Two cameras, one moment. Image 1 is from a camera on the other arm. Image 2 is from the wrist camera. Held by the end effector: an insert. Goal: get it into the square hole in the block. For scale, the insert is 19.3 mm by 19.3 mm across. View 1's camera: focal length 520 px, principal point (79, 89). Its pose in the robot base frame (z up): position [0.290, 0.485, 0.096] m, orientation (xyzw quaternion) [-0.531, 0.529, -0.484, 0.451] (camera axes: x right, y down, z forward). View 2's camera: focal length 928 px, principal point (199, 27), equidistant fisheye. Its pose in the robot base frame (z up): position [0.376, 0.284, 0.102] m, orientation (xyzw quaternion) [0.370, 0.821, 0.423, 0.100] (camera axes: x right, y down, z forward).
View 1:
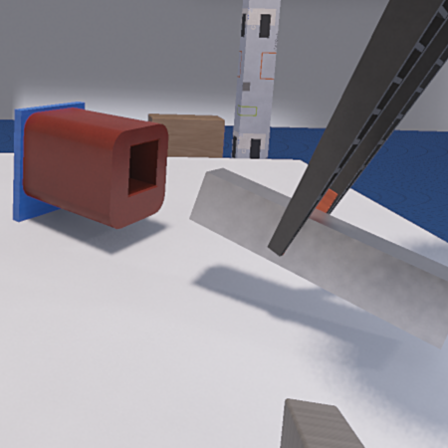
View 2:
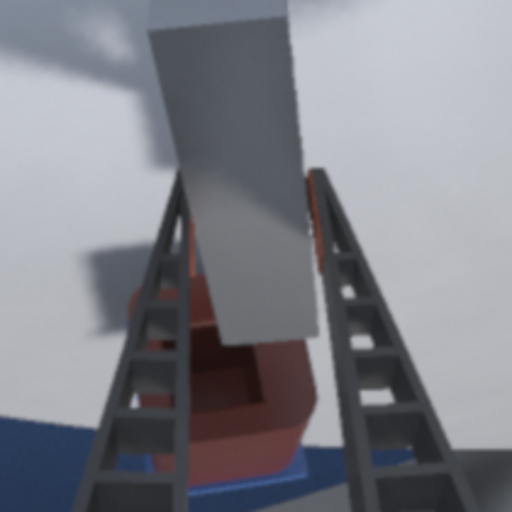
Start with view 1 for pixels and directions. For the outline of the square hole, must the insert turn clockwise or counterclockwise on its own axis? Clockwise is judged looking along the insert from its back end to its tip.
Counterclockwise

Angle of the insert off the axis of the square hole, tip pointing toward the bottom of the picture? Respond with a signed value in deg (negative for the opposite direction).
-10

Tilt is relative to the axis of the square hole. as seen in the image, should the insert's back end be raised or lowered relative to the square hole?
it should be raised.

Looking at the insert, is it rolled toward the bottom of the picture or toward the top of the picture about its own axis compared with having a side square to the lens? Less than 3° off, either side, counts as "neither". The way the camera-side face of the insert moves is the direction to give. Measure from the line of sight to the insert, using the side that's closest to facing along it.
Down

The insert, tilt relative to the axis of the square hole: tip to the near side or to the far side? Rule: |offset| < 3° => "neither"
Near side

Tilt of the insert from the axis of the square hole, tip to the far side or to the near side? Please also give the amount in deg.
11° to the near side

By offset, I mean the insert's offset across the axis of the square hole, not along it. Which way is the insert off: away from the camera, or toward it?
toward
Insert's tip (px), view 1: (206, 192)
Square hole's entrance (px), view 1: (144, 167)
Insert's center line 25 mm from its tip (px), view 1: (269, 222)
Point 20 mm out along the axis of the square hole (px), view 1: (183, 177)
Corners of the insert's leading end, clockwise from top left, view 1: (205, 171), (222, 167), (206, 211), (188, 219)
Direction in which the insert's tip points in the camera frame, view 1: [-0.78, -0.33, 0.54]
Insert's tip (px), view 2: (269, 302)
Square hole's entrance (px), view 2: (211, 365)
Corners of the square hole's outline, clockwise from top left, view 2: (160, 330), (249, 318), (264, 401), (172, 414)
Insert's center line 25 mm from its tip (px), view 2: (257, 228)
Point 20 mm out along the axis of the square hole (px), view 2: (212, 338)
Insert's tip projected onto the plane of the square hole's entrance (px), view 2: (259, 359)
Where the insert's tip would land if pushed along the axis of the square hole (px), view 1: (129, 171)

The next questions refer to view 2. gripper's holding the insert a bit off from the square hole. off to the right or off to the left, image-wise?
to the right

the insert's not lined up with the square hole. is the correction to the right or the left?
to the left

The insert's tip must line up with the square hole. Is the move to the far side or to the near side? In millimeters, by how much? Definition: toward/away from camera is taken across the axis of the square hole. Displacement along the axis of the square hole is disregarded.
3 mm to the near side

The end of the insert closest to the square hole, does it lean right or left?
It leans right.
